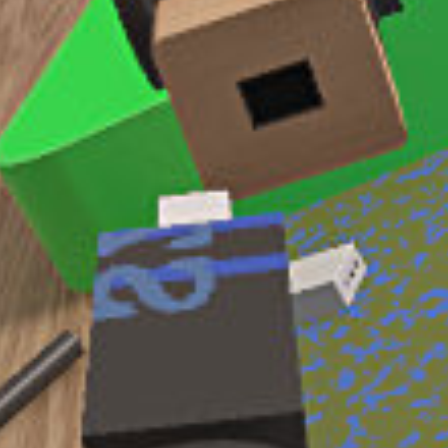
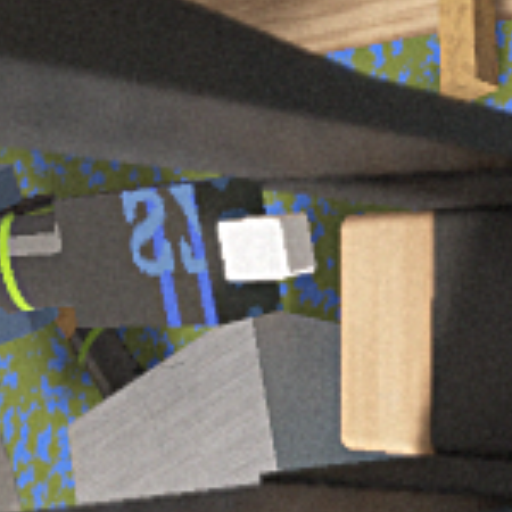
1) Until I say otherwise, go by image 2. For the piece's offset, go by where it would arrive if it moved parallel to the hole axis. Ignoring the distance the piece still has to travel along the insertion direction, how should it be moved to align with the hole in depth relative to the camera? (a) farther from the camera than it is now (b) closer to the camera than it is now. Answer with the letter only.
b
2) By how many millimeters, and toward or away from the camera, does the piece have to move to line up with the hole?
0.7 mm toward the camera.
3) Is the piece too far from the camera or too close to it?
Too far from the camera, by 0.7 mm.
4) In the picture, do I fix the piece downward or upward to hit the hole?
Fix it downward in the picture.
